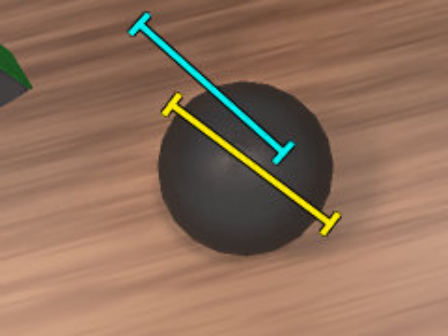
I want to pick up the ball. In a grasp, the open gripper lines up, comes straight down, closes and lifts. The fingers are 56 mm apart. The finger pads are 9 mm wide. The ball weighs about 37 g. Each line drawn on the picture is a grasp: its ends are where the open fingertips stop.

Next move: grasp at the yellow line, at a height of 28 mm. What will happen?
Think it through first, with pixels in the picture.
Open fingertips: [171, 104] and [330, 223]
Way in: clear.
The fingers overlap it by 21 mm from their tips.
Width at the pads: 47 mm
Once gripped, the pads press on it about 10° from head-on.
Weight: about 37 g
Center of mass: [246, 168], 2 mm horizontally from the middle of where it's gripped
The pads can hold that.
Answer: It's held firmly, and lifts cleanly.
